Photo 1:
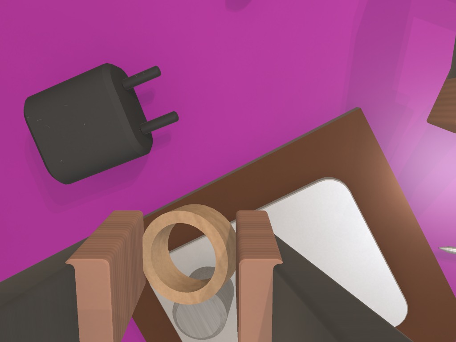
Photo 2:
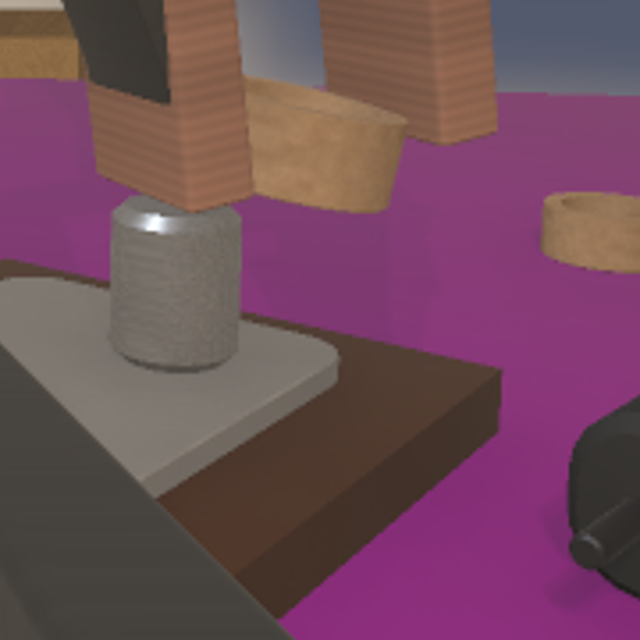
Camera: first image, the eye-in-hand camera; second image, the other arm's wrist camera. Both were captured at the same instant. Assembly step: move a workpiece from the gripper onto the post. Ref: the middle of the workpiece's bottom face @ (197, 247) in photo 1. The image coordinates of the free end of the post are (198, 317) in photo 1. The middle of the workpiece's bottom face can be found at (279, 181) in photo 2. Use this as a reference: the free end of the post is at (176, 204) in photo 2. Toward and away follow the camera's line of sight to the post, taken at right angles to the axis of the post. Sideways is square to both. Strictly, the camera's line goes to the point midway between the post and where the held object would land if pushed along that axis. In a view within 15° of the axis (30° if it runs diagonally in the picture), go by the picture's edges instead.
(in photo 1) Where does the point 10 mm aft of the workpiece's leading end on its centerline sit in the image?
(185, 256)
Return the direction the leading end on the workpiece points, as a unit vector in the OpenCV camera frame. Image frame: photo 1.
[0.32, -0.10, 0.94]
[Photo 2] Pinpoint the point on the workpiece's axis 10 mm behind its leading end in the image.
(296, 110)
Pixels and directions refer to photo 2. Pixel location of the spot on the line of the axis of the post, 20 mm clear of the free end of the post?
(180, 79)
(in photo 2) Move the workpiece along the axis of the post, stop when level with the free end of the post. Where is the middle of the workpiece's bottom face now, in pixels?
(277, 255)
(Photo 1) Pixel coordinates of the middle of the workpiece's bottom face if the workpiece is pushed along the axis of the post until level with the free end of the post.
(203, 237)
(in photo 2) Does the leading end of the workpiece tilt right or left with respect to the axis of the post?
Left
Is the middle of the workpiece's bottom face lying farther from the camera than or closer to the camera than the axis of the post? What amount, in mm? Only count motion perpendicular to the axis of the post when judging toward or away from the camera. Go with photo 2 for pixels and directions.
Closer, 26.6 mm
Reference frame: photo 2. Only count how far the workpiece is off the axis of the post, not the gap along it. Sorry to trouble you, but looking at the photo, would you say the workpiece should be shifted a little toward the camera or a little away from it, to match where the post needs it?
away
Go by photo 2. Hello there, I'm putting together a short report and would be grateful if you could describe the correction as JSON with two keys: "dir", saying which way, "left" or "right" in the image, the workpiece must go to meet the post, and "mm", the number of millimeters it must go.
{"dir": "left", "mm": 14.7}
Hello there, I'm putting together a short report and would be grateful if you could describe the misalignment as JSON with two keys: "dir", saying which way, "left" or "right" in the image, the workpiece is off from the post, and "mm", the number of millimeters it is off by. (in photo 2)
{"dir": "right", "mm": 14.7}
